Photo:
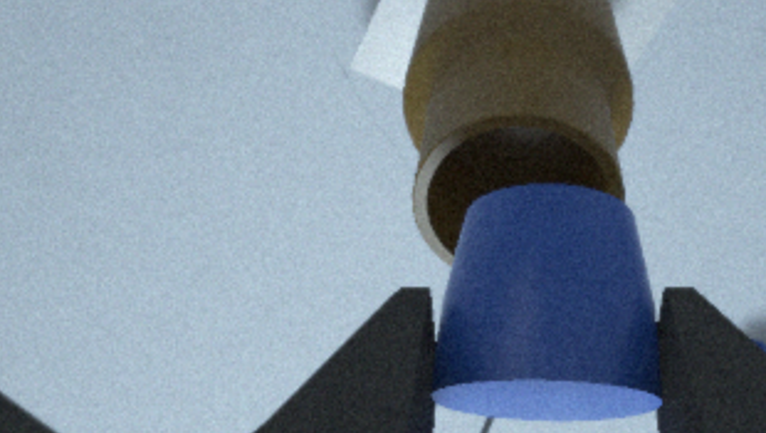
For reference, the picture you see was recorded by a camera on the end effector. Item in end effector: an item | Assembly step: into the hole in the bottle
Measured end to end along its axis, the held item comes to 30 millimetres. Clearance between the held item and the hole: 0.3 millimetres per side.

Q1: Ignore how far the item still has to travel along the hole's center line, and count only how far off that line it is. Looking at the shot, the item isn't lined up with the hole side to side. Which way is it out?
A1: Right
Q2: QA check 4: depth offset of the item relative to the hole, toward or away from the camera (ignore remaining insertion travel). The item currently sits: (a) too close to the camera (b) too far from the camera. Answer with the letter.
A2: a
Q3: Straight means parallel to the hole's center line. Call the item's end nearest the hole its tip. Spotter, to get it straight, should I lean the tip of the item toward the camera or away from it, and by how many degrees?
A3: Away from the camera, 30°
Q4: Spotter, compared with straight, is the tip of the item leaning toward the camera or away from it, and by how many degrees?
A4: Toward the camera, 30°
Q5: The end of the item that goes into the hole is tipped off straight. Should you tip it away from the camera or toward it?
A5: away
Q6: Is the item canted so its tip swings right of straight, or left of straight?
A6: Right
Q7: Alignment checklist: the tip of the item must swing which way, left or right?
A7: left
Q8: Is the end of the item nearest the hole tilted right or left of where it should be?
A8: right
